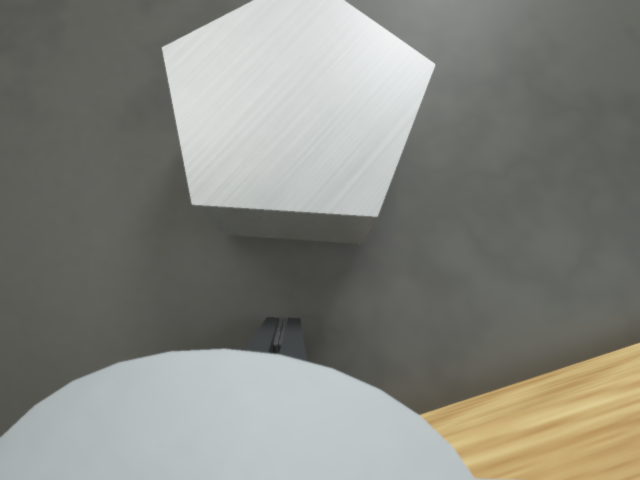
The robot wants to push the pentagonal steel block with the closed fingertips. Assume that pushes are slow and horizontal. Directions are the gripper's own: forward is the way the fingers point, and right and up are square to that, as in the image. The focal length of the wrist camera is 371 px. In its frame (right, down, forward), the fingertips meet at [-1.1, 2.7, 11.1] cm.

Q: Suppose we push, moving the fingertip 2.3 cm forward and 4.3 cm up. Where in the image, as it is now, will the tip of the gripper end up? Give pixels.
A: [291, 178]

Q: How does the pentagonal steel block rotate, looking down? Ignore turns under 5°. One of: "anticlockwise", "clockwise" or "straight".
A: straight
